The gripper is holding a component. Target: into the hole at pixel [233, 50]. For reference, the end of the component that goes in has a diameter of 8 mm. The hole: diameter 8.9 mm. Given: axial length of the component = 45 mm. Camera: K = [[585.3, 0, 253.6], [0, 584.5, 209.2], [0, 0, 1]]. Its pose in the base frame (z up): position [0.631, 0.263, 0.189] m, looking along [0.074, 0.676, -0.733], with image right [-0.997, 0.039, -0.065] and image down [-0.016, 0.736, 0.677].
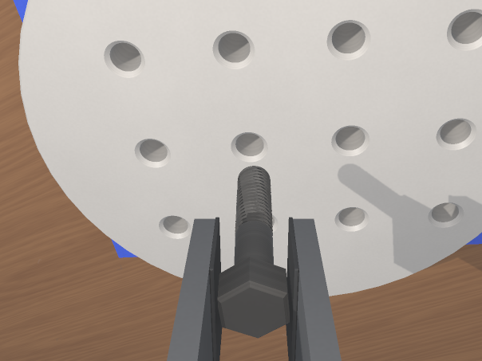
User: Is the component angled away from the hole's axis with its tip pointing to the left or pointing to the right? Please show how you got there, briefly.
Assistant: Tip at [253, 179]
30 mm back along its center line: [253, 260]
If it were straight, that would be at [244, 274]
The difference has a component of 7.0 px to the right
At about 5.02 px/mm, that's 7.0 / 5.02 = 1.4 mm
Its back end leans asin(1.4 / 30) = 3° that way, so its tip points to the left
Answer: Left
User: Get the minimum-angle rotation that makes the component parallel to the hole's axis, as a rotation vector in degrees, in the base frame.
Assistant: [-7, 4, 0]
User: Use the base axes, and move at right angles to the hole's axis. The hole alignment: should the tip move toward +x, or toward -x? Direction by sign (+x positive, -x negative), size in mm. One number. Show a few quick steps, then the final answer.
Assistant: Move to the right ≈ -9.8 mm, along [-0.99, 0.17, 0.00]
Move away from the viewer ≈ -11.5 mm, along [0.17, 0.99, 0.00]
x: -9.8 × -0.99 + -11.5 × 0.17 = 7.7 mm
Answer: 7.7
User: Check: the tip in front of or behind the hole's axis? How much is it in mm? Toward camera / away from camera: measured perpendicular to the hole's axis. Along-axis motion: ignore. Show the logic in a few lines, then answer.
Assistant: Tip at [253, 179], hole at [233, 50]
Gap along the axis ≈ 39.5 mm
Pushed straight in, it lands at [262, 91]
Its miss has a component of 36.4 px away from the viewer
Scale that way ≈ 3.17 px/mm
Offset = 36.4 / 3.17 = 11.5 mm
Answer: Behind, 11.5 mm
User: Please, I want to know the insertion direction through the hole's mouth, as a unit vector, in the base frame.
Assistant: [0.00, 0.00, -1.00]
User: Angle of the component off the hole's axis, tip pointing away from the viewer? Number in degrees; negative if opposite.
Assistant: 8
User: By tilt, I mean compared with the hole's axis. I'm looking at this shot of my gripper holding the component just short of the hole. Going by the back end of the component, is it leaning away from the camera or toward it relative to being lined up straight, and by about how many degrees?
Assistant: Toward the camera, 8°
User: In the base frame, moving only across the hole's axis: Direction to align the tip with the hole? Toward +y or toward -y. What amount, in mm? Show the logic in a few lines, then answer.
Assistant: Move to the right ≈ -9.8 mm, along [-0.99, 0.17, 0.00]
Move away from the viewer ≈ -11.5 mm, along [0.17, 0.99, 0.00]
y: -9.8 × 0.17 + -11.5 × 0.99 = -13.1 mm
Answer: -y, 13.1 mm
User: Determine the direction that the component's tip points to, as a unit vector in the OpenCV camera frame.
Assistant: [0.00, -0.58, 0.82]
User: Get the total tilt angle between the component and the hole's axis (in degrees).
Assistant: 8°
